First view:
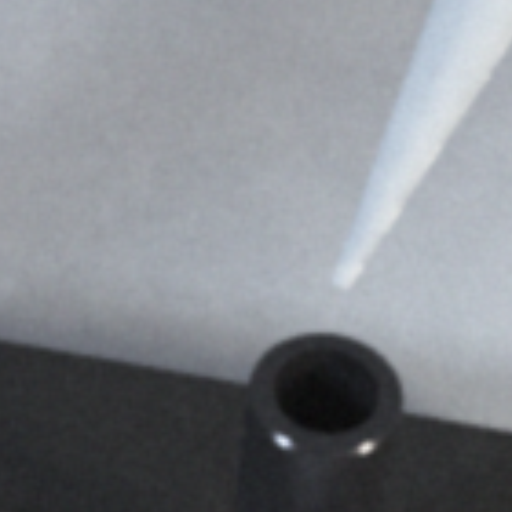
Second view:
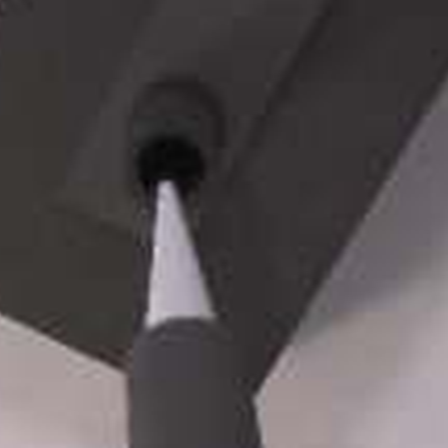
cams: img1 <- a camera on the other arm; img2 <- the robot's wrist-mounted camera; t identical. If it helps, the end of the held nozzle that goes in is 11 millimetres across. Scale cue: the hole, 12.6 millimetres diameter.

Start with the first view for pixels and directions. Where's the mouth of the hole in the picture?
(326, 391)
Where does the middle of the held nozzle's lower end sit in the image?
(341, 281)
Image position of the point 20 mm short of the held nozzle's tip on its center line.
(412, 140)
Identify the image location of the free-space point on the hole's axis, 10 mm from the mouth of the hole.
(335, 339)
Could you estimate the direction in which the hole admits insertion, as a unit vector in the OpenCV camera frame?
[0.01, 0.57, 0.82]
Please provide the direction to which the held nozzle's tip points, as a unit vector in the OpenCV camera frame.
[-0.26, 0.67, 0.70]
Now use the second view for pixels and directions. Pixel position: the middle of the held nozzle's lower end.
(166, 187)
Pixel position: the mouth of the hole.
(171, 169)
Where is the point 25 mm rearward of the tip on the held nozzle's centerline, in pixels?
(175, 267)
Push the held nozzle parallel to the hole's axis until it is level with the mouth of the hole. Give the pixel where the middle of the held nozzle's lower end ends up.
(169, 165)
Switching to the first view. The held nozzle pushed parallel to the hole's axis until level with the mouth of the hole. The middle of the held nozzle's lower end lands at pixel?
(322, 393)
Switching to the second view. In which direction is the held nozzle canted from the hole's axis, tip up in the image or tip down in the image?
Up
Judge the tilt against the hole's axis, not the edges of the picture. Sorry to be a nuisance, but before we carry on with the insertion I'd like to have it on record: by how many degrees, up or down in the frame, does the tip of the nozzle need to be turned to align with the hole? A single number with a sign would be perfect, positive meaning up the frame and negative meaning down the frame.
-17.4°
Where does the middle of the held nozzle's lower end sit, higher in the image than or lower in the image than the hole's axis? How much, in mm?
0.6 mm higher
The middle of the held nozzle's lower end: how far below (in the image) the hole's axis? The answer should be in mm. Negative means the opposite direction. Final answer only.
-0.6
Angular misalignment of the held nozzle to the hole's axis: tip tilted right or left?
Left
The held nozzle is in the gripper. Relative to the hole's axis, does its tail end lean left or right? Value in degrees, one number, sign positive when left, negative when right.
-4.2
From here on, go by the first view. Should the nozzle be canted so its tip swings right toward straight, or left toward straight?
Right
